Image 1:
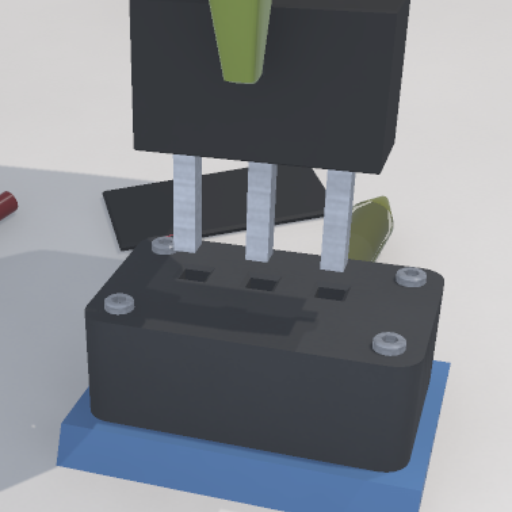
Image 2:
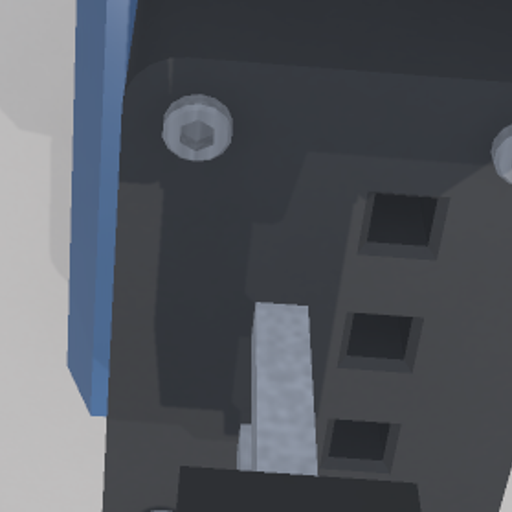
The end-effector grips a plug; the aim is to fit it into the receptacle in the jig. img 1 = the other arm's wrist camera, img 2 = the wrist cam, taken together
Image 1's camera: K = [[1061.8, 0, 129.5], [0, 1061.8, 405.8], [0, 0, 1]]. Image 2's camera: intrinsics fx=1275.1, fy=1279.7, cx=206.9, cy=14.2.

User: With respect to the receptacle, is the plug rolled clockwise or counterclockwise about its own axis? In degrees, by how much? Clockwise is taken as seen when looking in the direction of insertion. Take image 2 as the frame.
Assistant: 0 degrees

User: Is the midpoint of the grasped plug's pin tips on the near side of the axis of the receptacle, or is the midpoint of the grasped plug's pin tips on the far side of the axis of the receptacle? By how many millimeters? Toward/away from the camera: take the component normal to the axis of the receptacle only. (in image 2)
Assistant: 0.2 mm to the far side

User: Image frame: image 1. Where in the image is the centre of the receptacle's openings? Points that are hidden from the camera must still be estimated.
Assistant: (260, 281)

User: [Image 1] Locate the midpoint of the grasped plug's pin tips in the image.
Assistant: (259, 256)

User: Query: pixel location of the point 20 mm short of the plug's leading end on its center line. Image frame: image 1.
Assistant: (264, 134)

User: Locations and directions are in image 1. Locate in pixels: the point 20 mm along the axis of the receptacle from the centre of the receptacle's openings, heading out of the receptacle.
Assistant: (265, 170)

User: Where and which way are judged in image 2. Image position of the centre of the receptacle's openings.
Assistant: (380, 343)

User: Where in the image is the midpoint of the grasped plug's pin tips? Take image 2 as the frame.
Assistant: (262, 442)

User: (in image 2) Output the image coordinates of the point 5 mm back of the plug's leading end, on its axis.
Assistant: (263, 499)

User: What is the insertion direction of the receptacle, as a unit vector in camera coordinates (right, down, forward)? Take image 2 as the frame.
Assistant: [0.03, -0.51, 0.86]

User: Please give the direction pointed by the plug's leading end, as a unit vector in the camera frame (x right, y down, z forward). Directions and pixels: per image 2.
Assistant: [0.03, -0.51, 0.86]

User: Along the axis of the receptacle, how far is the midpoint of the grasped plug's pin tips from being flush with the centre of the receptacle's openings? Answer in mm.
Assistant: 9.3 mm

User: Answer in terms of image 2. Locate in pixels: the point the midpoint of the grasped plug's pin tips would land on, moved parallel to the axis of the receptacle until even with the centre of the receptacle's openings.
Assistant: (261, 350)

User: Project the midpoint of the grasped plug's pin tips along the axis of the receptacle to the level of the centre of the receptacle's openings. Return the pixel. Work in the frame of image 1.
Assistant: (257, 307)
